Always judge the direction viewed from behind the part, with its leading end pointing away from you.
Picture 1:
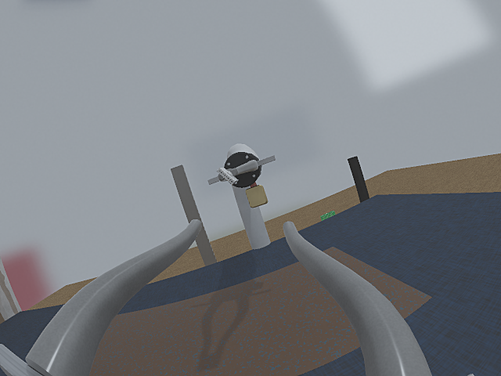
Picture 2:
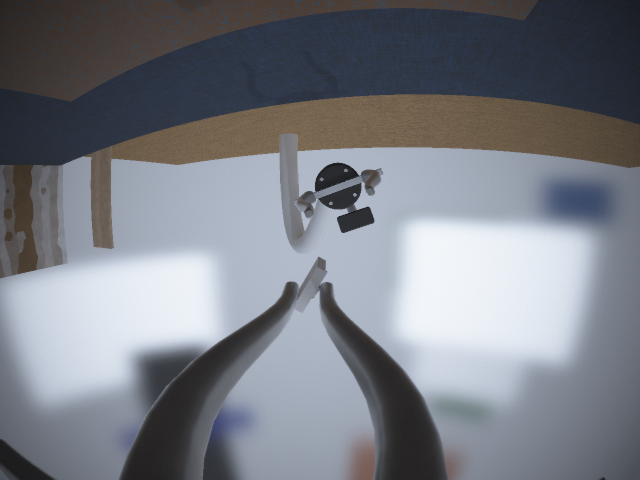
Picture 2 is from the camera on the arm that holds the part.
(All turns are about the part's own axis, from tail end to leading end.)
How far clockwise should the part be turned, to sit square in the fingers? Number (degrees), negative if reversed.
-28.9
